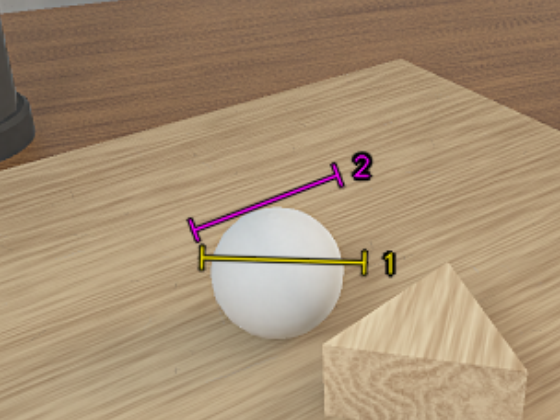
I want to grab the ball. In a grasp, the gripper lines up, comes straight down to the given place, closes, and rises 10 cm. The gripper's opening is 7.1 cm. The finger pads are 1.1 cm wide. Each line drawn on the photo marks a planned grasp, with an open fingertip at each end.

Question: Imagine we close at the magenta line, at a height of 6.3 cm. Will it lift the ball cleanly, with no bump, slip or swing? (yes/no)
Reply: no
